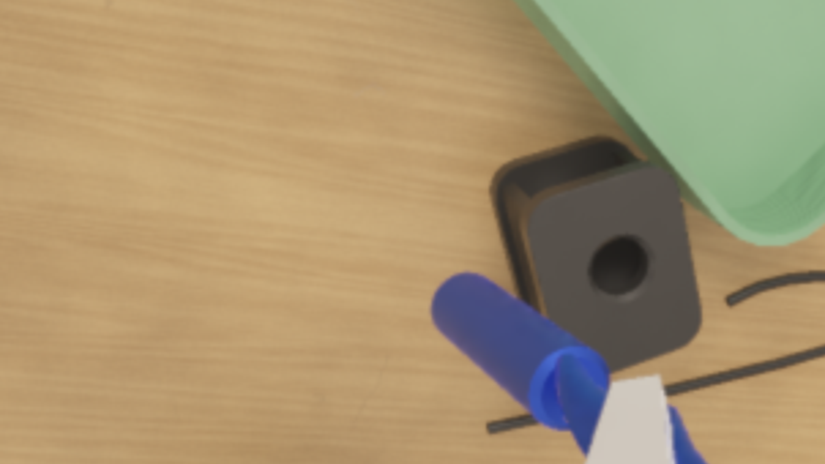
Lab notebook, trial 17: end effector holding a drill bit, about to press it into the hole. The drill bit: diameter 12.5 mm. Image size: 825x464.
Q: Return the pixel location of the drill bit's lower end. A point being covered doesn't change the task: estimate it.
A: (463, 305)
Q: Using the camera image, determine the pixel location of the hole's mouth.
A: (622, 268)
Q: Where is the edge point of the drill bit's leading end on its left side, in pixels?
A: (435, 310)
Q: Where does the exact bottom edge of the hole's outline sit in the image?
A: (622, 297)
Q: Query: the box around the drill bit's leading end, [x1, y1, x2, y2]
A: [435, 277, 490, 332]
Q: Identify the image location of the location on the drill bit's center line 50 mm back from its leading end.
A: (582, 398)
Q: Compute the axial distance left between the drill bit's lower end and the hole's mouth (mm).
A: 29.4 mm
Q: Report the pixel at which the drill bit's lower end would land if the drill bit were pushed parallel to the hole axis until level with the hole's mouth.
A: (429, 254)
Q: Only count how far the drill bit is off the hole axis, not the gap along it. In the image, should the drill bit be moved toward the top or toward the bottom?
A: Bottom
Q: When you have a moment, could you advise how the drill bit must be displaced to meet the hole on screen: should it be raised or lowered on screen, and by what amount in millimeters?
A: Lowered, 8.7 mm
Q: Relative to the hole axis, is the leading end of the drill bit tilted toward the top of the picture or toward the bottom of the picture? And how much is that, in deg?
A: down, 4°
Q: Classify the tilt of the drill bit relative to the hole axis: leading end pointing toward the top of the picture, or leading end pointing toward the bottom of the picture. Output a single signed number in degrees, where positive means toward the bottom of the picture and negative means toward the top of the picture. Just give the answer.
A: 4
